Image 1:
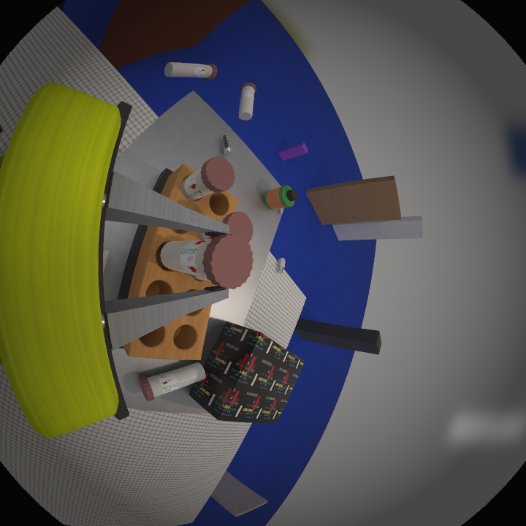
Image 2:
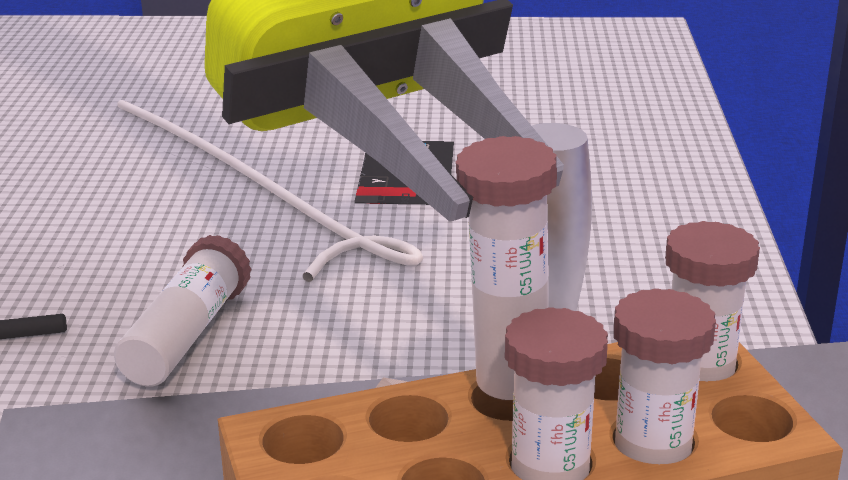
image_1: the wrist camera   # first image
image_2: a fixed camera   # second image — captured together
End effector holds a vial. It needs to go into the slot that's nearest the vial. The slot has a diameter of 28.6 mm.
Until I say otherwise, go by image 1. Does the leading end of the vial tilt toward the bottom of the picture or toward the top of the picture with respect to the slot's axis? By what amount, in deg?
3.6° up
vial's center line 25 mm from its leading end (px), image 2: [511, 323]
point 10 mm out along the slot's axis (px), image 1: [173, 256]
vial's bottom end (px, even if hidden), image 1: [172, 255]
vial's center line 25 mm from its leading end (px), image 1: [184, 256]

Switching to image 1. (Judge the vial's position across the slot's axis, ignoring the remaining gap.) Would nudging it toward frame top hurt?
Yes

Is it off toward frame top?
Yes
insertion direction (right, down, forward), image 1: [-0.75, -0.01, 0.66]
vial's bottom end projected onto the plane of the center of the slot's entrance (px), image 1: [170, 255]
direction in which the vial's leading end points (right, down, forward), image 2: [0.06, 0.86, 0.51]
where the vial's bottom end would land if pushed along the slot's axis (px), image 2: [512, 395]
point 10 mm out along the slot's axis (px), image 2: [510, 373]
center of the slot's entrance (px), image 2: [510, 395]
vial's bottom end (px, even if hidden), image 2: [513, 379]
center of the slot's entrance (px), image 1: [169, 256]
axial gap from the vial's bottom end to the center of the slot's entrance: 6.9 mm
